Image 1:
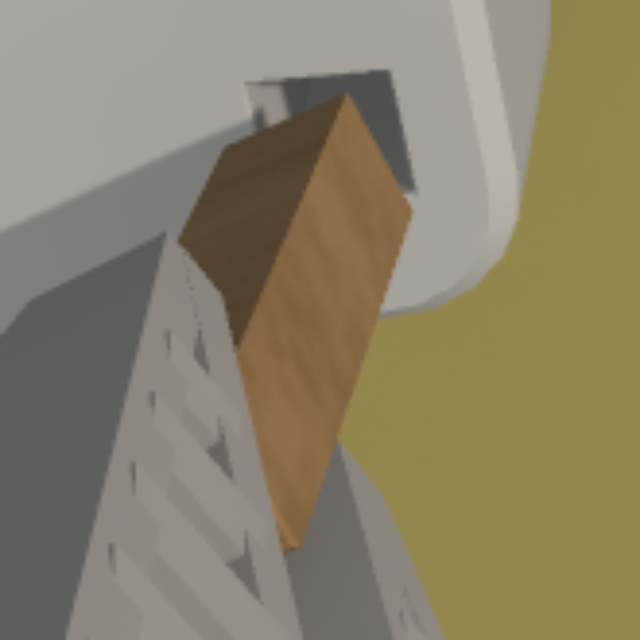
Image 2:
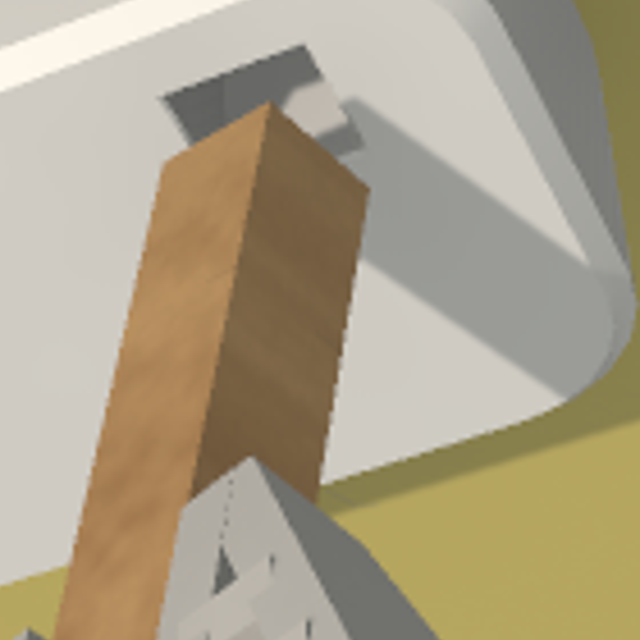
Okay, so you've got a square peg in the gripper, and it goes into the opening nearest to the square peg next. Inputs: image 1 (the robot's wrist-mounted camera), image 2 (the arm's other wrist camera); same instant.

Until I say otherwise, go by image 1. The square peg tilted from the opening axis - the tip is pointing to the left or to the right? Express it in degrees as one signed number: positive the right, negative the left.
3
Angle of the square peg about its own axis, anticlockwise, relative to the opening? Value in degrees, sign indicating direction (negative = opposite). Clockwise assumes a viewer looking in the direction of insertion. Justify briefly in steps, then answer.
Across its tip, its midline runs from [286, 117] to [352, 235]
Matched to the opening, that would run from [307, 112] to [331, 241]
So it's rolled about 19° anticlockwise
Final answer: 19
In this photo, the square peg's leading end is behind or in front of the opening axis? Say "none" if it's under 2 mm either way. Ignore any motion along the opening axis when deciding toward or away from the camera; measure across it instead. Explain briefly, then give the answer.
Image 1: tip at [319, 177], opening at [329, 140]
Image 2: tip at [267, 171], opening at [265, 125]
Let g be the gap along the axis, d the offset away from image 1's camera, and s the offset to the right in image 1
s ≈ 0.0 mm
In image 1 it looks 2.0 mm out along the axis: 0.57 g + 0.82 d = 2.0
In image 2 it looks 0.0 mm across the axis (right is positive): 1.0 d + 0.04 s = 0.0
Solving: g = 3.5 mm, d = 0.0 mm
Final answer: none
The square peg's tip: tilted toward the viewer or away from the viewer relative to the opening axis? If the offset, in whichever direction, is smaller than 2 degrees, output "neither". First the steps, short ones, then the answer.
If it were straight, the square peg would be seen about 35° from end-on
It's seen about 25° from end-on
Its back end leans 35 - 25 = 10° toward the viewer, so its tip points away from the viewer
Final answer: away
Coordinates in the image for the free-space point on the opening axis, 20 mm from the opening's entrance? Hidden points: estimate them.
[265, 368]
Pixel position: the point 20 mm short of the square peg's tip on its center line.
[248, 347]
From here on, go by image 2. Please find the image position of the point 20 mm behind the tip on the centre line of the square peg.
[204, 482]
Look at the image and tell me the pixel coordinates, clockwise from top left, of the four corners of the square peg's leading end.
[164, 158], [270, 97], [370, 184], [263, 242]
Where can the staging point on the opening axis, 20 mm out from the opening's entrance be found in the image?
[278, 414]
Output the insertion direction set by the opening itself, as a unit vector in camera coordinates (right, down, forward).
[0.00, -0.75, 0.66]
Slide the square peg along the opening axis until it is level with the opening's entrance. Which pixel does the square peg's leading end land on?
[264, 125]
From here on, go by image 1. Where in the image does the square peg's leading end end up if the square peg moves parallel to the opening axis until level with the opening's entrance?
[329, 140]
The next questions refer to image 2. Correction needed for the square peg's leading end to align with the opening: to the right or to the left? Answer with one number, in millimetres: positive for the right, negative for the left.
0.0
